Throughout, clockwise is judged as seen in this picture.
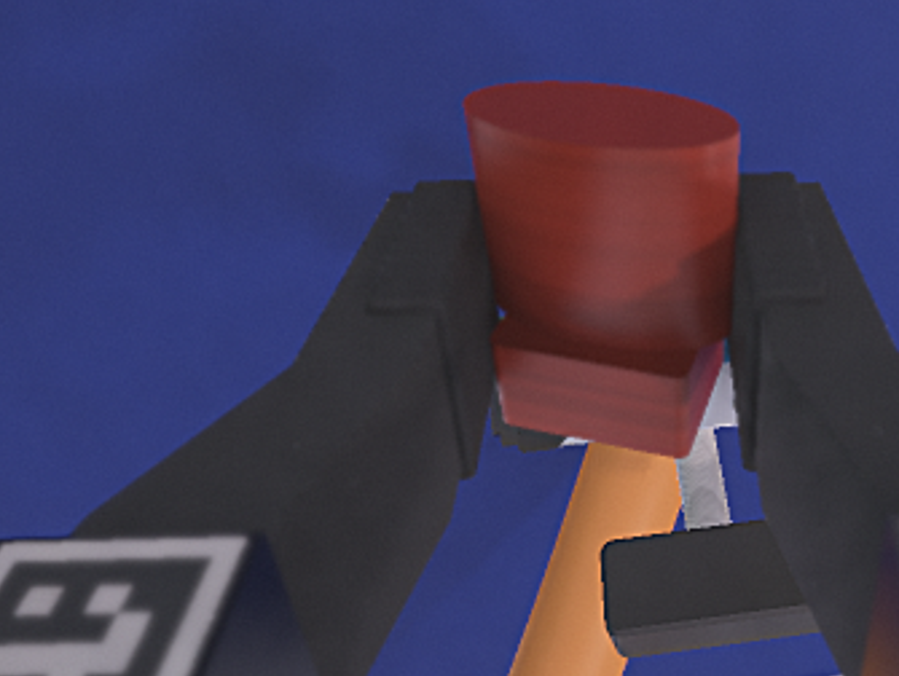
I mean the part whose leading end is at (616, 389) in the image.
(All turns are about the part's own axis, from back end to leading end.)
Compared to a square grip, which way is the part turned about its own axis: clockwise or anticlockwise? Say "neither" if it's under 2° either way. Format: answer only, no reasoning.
clockwise
